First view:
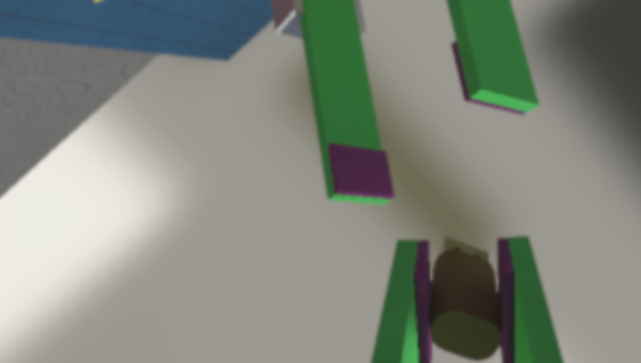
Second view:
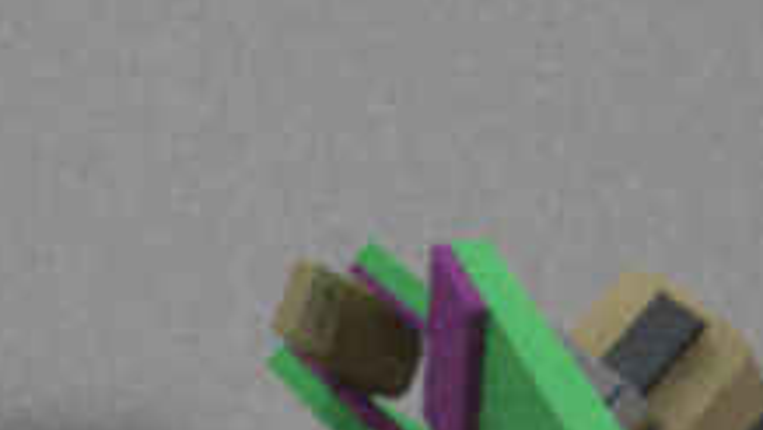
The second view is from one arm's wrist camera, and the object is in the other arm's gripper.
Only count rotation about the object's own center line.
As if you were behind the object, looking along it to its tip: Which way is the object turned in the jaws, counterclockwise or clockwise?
Clockwise
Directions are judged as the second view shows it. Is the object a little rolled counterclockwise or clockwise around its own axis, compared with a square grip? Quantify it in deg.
Counterclockwise, 25 deg
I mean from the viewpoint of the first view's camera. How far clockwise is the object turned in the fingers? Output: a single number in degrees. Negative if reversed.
25
